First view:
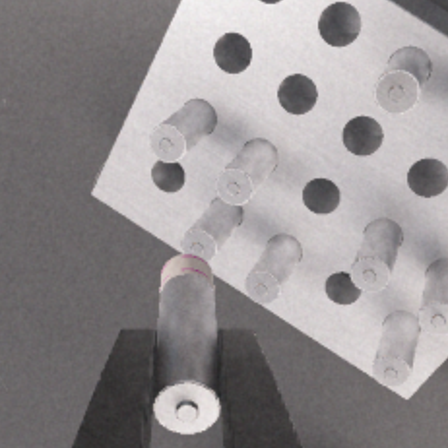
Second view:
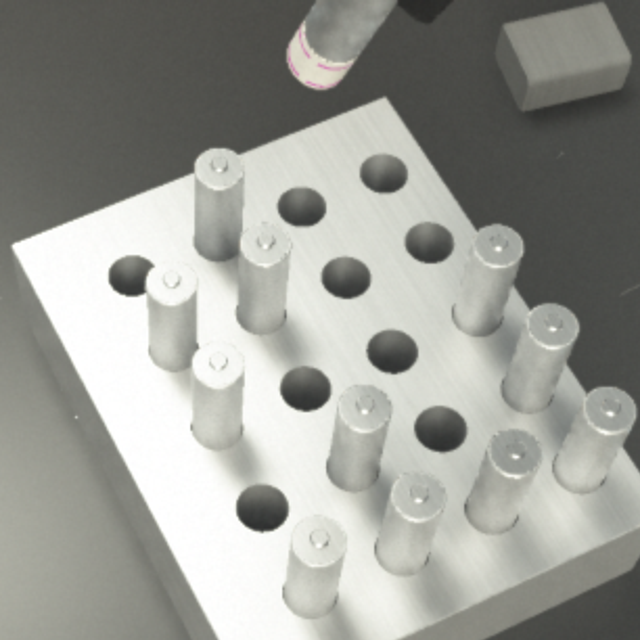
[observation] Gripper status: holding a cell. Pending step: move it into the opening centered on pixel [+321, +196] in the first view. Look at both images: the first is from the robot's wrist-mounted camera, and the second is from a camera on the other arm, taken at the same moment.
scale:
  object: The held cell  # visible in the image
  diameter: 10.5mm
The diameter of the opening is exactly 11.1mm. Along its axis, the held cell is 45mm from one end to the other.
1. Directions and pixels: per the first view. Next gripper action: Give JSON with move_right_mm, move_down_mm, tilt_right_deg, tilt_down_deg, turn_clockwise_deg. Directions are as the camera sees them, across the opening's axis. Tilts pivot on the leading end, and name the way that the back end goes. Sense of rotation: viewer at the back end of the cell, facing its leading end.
{"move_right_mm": 12.2, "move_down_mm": 11.2, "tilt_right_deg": -20, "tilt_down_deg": 0, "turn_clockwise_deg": 0}
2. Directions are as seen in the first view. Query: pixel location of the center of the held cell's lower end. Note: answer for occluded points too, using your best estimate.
[187, 276]
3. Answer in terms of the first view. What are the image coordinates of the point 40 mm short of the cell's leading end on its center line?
[187, 393]
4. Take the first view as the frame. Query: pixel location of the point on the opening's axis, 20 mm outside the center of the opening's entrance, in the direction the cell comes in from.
[306, 222]
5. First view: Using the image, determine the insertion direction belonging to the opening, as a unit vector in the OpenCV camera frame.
[0.35, -0.47, 0.81]
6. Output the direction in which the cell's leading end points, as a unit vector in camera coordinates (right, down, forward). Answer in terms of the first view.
[0.01, -0.50, 0.86]
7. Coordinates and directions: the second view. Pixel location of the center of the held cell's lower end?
[315, 61]
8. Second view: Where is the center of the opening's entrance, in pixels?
[305, 388]
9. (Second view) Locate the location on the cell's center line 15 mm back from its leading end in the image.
[347, 13]
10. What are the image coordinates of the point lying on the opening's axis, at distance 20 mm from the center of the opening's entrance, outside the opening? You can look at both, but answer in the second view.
[312, 338]
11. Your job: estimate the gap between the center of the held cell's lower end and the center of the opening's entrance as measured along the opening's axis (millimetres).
80.8 mm
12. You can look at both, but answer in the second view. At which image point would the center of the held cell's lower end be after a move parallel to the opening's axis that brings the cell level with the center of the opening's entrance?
[289, 323]
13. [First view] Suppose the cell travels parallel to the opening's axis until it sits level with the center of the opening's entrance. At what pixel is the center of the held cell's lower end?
[282, 154]
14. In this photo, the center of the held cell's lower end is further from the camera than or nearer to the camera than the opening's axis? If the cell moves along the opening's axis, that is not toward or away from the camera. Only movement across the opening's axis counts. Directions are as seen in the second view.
further
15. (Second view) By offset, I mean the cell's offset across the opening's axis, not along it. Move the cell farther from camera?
No
